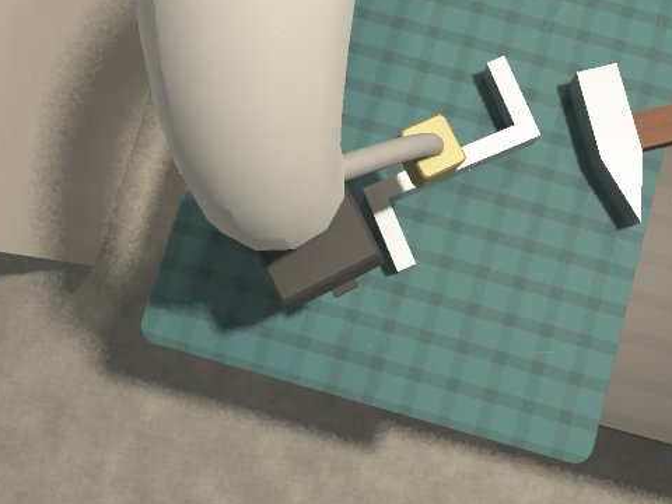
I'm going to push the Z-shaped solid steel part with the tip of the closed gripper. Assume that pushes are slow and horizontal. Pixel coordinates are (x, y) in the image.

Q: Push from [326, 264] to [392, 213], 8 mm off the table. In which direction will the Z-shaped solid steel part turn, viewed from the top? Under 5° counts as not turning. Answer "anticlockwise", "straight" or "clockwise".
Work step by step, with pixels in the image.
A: In the image, it goes mostly right.
The center of mass is at [451, 165].
The push's line passes through the center of mass.
Pushing right, through the center of mass, slides it with almost no turn.
Answer: straight
